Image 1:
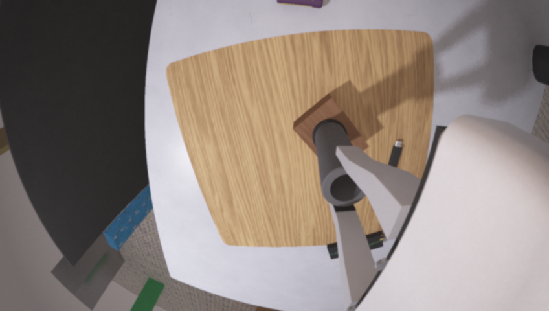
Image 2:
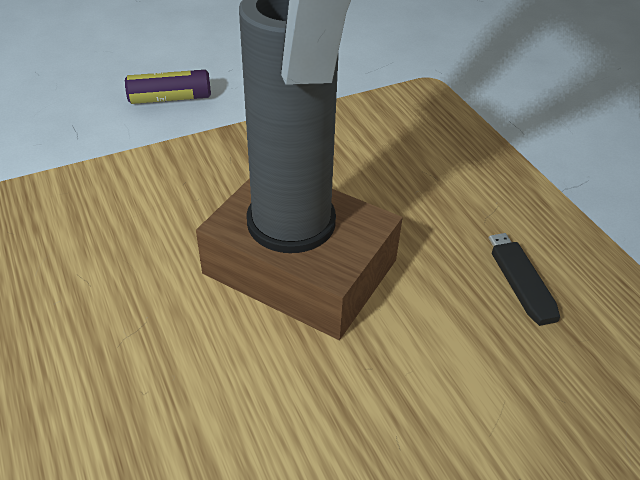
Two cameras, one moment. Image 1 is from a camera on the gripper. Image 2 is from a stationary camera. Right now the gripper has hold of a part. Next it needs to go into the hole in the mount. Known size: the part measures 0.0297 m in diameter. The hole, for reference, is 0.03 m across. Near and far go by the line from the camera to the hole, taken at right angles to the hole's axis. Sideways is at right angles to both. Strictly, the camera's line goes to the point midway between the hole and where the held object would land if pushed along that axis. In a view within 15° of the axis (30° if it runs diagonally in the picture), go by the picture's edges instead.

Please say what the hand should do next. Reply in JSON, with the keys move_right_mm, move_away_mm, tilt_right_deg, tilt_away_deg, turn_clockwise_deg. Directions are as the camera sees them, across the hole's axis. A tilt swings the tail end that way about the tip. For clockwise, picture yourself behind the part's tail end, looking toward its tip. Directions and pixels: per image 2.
{"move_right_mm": -0.1, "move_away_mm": 0.0, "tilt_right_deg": 0, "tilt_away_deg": 0, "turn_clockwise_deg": 0}
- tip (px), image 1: (330, 137)
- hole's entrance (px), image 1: (330, 137)
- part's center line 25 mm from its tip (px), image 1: (333, 148)
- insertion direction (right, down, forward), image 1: [0.12, -0.42, 0.90]
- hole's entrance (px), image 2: (291, 213)
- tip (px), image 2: (291, 213)
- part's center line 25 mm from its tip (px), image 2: (291, 160)
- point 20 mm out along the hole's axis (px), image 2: (291, 172)
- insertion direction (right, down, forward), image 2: [-0.02, 0.70, 0.71]
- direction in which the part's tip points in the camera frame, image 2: [-0.02, 0.71, 0.71]
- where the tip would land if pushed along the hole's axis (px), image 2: (291, 213)
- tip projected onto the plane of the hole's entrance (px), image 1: (330, 137)
